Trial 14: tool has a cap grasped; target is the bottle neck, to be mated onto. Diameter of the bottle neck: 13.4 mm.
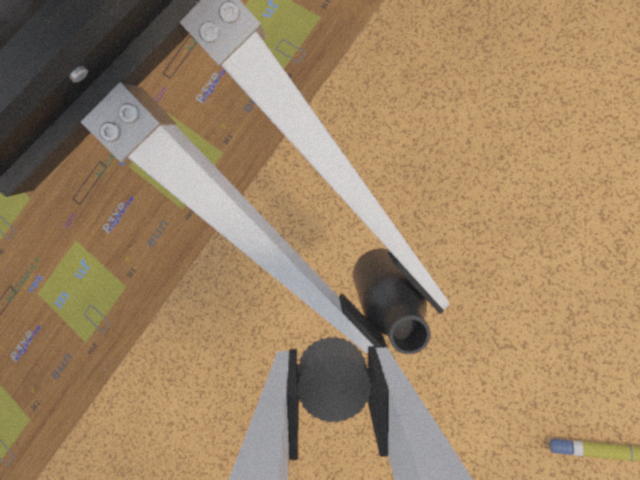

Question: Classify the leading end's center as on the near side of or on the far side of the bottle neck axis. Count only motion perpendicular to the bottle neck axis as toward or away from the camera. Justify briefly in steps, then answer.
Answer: Leading end at [332, 368], bottle neck at [410, 335]
Gap along the axis ≈ 23.4 mm
Pushed straight on, it lands at [328, 334]
Its miss has a component of 24.3 px to the near side
Scale that way ≈ 2.95 px/mm
Offset = 24.3 / 2.95 = 8.2 mm
Answer: near side
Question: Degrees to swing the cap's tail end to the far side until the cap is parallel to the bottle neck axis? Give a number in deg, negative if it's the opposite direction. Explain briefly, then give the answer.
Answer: Leading end at [332, 368]
10 mm back along its center line: [334, 386]
If it were straight, that would be at [334, 386]
The difference has a component of 0.0 px to the far side
At about 3.62 px/mm, that's 0.0 / 3.62 = 0.0 mm
Its tail end leans asin(0.0 / 10) = 0° that way
Answer: 0
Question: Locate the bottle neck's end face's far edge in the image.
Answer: [415, 354]
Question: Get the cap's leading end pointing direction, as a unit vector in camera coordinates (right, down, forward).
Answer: [-0.03, -0.22, 0.98]
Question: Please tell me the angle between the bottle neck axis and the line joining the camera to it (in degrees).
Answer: 25 degrees
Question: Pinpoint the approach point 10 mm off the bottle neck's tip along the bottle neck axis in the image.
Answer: [416, 348]
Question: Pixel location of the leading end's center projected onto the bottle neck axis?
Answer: [427, 369]
